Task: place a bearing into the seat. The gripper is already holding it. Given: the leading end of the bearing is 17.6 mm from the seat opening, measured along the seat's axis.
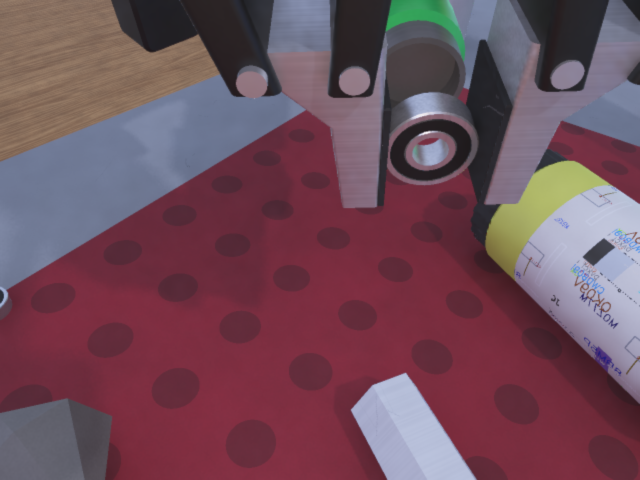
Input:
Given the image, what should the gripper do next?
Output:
It's lined up and straight, so push it straight in.
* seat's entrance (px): x=416, y=83
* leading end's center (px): x=426, y=131
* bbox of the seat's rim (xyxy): [373, 43, 459, 117]
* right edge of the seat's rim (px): x=459, y=71
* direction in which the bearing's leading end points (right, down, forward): [-0.01, -0.77, 0.64]
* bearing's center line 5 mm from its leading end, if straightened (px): x=429, y=148
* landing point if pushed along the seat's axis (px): x=415, y=81
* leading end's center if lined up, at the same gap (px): x=426, y=132
